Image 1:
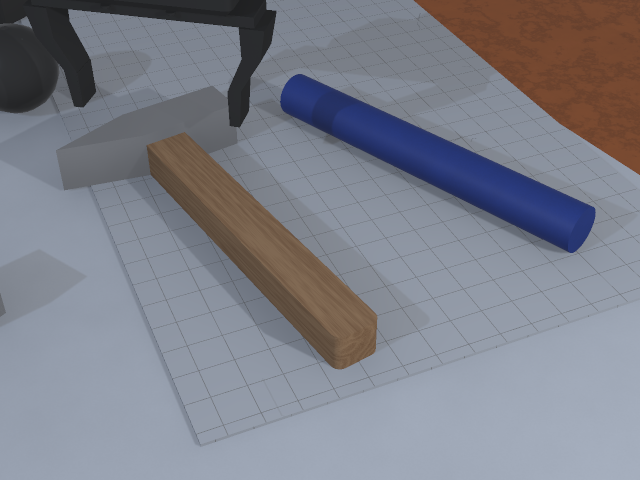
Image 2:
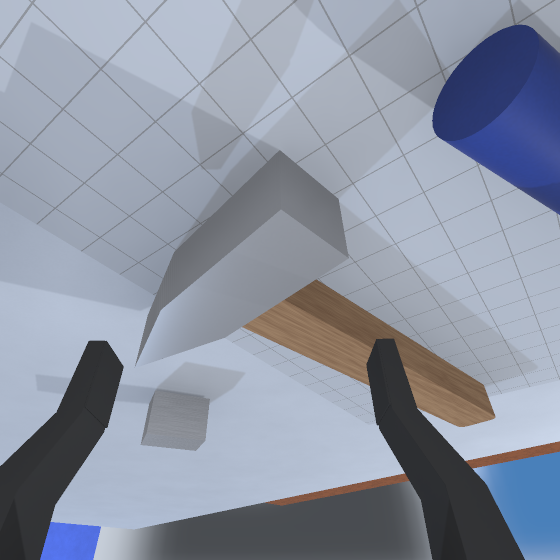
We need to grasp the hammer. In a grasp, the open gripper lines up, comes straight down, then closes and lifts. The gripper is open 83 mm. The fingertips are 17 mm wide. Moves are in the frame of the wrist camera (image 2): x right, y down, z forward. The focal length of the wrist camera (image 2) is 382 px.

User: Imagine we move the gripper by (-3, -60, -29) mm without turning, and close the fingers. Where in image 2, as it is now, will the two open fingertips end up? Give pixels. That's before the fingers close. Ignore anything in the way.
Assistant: (52, 137) and (384, 137)

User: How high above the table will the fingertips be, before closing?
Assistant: 10 mm

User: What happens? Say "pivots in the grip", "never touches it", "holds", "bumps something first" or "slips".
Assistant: never touches it

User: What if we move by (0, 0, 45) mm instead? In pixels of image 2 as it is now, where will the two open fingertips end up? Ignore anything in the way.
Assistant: (159, 334) and (346, 333)

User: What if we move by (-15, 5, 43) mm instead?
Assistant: (123, 345) and (313, 344)

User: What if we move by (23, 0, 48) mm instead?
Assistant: (212, 333) and (395, 332)
